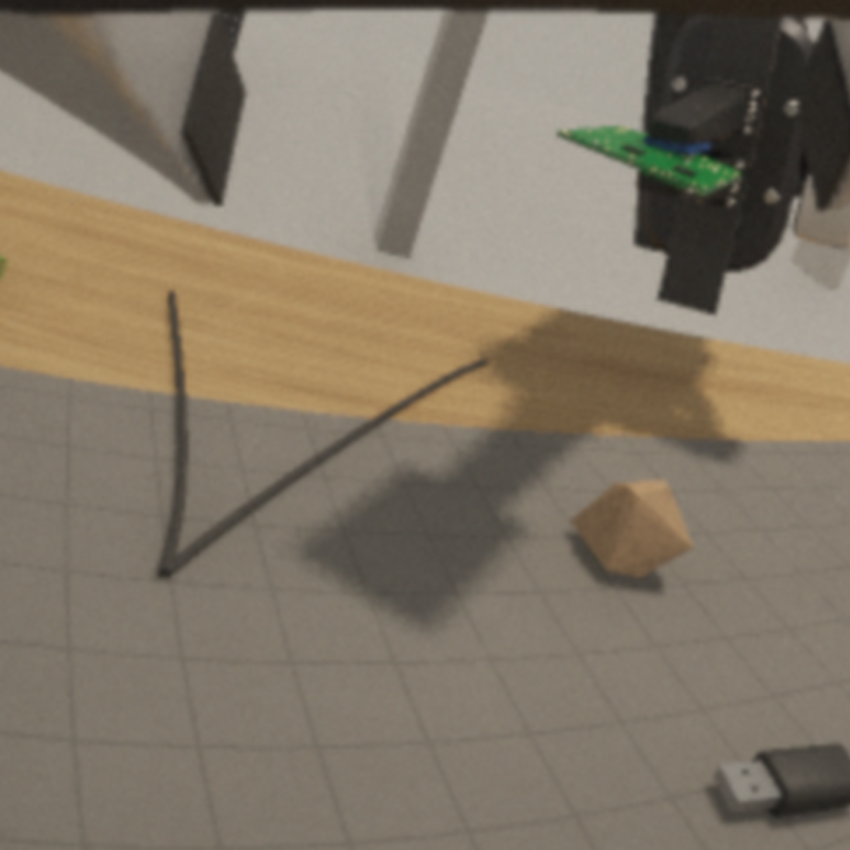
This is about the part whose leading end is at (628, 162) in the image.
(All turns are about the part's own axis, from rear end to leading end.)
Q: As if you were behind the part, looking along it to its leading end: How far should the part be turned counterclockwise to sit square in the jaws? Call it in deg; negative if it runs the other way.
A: -8

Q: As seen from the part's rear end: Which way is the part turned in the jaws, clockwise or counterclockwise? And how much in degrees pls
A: counterclockwise, 8°

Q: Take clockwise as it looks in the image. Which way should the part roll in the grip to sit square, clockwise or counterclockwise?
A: counterclockwise

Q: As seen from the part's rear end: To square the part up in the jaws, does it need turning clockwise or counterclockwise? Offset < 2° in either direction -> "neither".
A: clockwise
